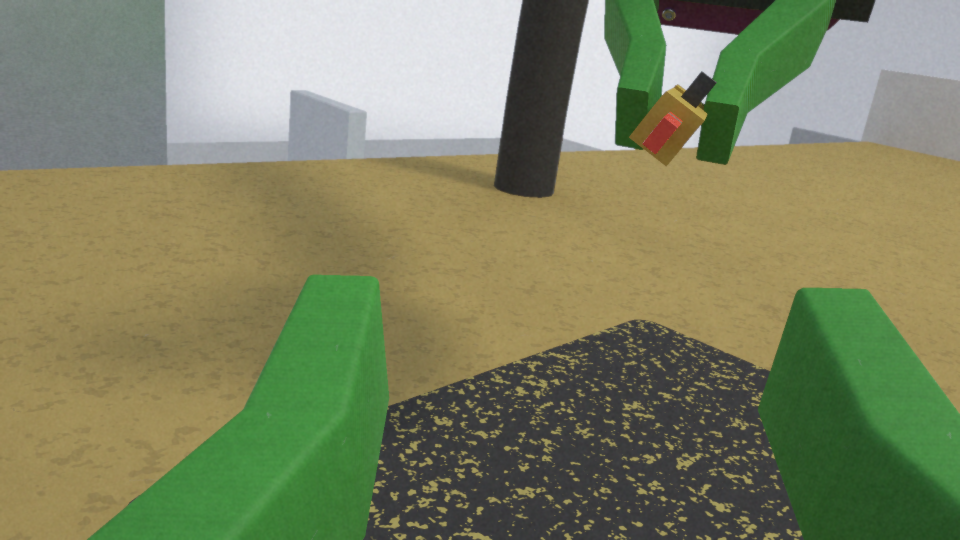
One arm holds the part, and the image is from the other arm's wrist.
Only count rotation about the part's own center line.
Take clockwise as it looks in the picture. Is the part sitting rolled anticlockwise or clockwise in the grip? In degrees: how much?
clockwise, 28.1 degrees

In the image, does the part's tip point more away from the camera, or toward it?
toward

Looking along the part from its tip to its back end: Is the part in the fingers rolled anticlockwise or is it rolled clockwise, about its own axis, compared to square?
clockwise

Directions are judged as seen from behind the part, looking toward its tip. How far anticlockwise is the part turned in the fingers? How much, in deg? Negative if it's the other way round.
28.1
